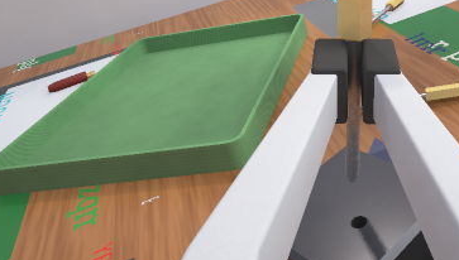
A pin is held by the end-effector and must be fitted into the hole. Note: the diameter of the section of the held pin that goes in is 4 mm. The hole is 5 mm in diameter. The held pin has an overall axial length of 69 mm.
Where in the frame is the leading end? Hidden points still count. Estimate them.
[352, 180]
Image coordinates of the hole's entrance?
[358, 222]
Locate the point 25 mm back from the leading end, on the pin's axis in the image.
[353, 107]
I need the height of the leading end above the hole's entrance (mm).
8.4 mm
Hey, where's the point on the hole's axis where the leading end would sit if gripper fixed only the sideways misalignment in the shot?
[353, 198]
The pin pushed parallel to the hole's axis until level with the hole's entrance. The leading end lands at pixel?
[357, 203]
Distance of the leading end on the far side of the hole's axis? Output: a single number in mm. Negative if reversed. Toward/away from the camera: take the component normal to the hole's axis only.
+7.7
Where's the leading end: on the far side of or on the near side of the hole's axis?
far side
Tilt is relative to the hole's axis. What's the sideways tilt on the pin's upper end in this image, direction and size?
Right, 12°
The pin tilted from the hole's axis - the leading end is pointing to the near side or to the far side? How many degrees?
far side, 2 degrees
